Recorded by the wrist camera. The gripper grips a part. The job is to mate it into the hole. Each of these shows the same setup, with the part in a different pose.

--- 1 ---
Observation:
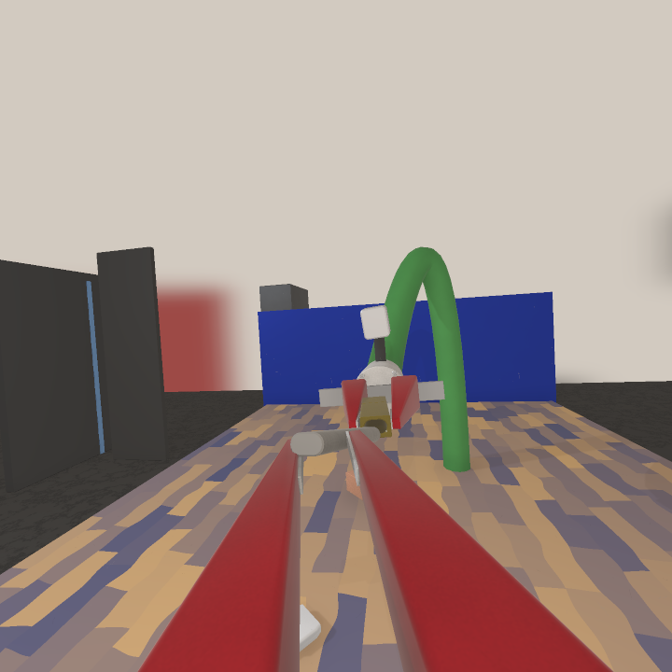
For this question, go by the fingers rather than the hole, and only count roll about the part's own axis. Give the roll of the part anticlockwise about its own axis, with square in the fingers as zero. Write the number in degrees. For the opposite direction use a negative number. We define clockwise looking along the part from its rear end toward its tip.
-6

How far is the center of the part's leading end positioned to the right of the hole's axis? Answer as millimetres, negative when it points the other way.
-4.5

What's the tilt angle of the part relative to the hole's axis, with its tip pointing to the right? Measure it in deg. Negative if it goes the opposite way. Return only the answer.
16

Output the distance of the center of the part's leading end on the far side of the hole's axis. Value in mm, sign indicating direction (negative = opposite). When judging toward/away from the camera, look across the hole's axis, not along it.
0.1

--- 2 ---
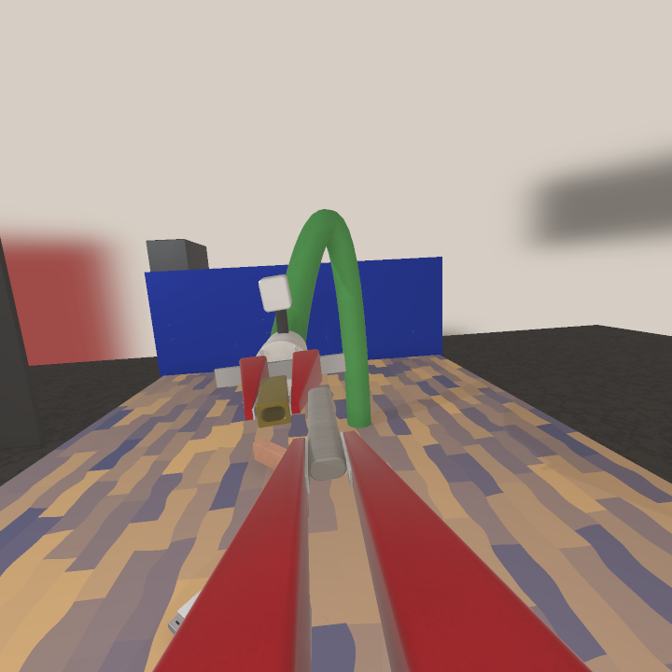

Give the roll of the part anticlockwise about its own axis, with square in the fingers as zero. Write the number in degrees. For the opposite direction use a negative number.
0

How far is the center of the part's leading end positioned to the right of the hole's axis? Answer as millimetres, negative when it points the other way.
31.2

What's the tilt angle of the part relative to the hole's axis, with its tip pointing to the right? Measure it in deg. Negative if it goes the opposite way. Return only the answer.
5

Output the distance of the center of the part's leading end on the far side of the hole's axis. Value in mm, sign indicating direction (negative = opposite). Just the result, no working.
-8.5

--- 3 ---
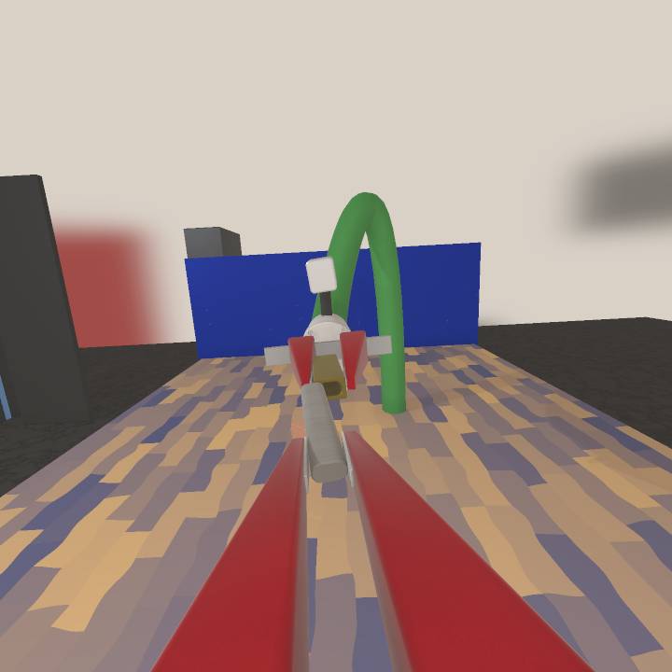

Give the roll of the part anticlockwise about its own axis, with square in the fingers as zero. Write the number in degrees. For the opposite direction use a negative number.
0

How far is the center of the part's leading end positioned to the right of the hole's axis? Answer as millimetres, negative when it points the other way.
-11.9

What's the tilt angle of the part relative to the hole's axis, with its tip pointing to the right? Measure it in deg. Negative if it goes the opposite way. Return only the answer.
-3

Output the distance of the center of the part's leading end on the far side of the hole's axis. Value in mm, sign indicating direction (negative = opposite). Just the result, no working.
-2.8

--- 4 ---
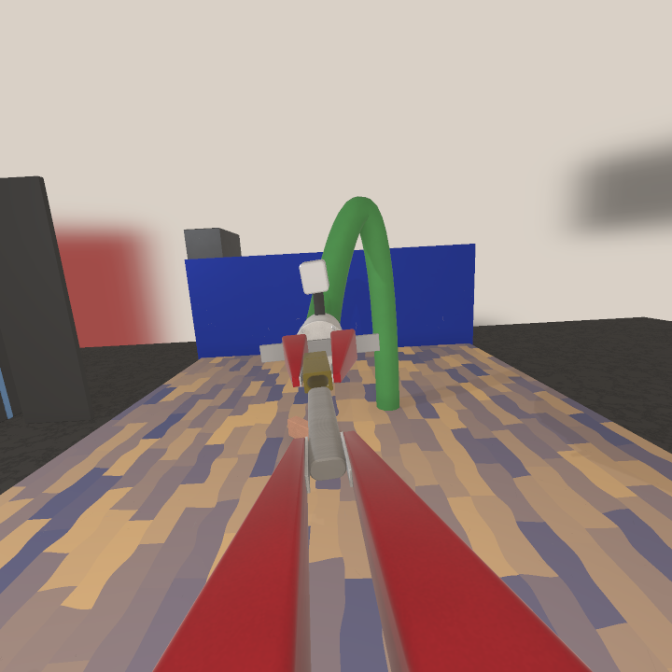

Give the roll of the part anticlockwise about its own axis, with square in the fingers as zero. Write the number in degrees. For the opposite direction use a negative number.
0

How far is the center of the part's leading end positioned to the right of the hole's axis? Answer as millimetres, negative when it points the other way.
0.0

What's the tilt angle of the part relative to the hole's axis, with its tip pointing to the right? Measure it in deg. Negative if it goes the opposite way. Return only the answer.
0

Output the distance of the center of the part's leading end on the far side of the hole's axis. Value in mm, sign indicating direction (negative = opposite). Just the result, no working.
0.0

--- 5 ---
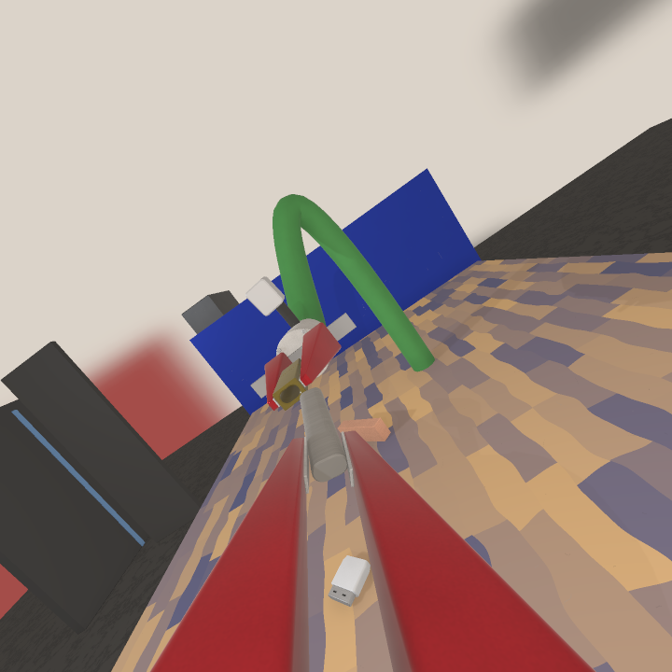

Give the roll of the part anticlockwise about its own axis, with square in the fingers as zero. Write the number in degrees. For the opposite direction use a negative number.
16

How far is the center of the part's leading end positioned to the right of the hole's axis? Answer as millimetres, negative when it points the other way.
14.2

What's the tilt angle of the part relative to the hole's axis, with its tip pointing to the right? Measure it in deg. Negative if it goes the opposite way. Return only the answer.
-6

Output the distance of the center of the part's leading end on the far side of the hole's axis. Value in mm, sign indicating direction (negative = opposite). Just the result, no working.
-7.0

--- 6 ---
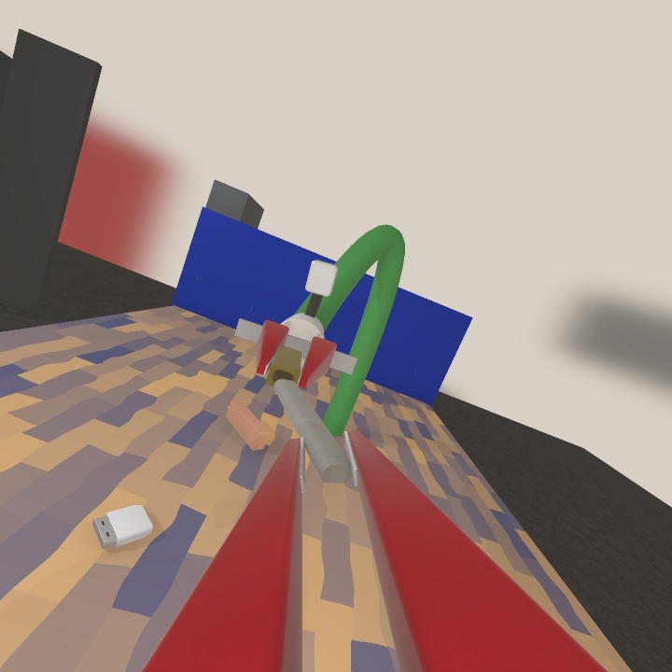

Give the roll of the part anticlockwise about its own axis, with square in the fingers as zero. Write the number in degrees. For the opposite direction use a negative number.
-27

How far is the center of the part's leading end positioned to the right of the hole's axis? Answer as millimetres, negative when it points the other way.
2.5

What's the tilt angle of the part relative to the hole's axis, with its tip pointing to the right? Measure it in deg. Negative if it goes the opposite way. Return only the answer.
-18

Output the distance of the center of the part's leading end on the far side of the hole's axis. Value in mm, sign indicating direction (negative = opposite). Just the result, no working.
-1.0
